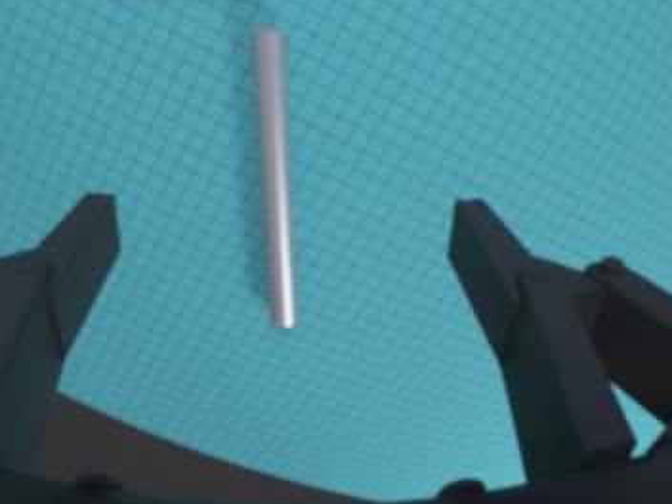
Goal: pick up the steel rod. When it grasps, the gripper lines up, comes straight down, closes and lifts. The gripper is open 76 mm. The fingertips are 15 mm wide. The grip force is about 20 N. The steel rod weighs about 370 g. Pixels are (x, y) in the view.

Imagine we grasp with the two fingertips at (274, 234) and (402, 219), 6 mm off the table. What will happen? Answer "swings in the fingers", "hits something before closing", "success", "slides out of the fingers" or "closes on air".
hits something before closing
